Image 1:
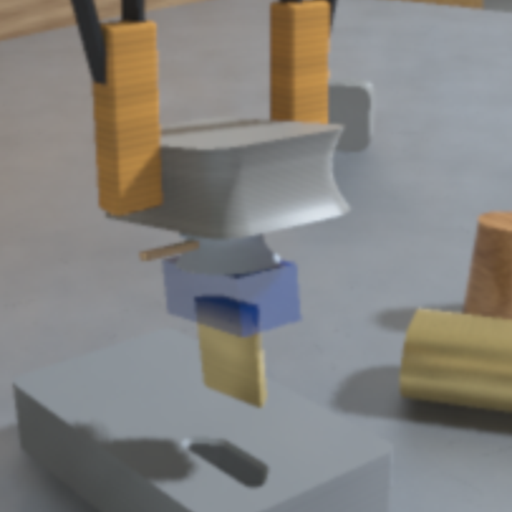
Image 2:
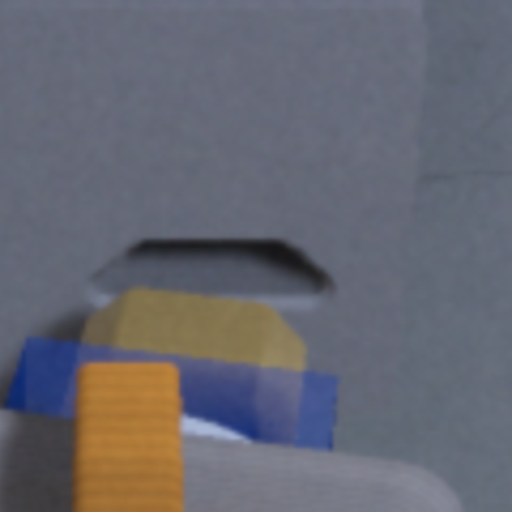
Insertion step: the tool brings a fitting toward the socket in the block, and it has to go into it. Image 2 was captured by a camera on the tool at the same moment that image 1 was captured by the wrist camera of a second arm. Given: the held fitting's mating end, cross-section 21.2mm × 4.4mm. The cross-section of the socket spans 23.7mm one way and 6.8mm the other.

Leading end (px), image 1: (240, 394)
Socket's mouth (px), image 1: (229, 458)
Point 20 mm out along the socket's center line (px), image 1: (227, 372)
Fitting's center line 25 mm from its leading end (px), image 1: (228, 277)
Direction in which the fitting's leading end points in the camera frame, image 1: [0.08, 0.94, 0.34]
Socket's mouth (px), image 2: (211, 274)
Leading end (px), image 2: (198, 312)
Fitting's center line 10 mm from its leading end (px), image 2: (185, 375)
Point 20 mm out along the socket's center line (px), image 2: (218, 396)
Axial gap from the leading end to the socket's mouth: 1.28 cm
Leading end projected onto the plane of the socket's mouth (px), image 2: (194, 238)
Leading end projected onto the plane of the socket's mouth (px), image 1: (241, 448)

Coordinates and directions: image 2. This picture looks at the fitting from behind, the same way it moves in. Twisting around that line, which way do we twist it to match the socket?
Counterclockwise.

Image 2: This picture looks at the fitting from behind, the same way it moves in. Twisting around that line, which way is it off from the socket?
Clockwise.

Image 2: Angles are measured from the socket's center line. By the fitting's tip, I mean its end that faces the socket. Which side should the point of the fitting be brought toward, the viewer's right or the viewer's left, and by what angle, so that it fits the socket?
The viewer's left, 8°

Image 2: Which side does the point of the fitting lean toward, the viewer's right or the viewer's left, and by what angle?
The viewer's right, 8°

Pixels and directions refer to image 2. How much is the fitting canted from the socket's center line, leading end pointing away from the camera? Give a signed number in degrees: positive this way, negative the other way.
2

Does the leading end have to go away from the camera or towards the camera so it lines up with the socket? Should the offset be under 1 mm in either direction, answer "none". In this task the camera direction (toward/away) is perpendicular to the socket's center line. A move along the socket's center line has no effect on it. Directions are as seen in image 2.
Away

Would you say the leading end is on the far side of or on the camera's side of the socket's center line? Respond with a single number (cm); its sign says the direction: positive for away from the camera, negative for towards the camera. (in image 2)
-0.46

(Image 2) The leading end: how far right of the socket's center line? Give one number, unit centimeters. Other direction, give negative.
-0.15

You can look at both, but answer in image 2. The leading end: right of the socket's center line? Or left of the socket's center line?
Left

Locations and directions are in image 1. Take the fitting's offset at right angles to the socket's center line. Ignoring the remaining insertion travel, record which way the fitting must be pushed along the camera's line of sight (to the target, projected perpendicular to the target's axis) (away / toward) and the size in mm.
Toward, 4.1 mm
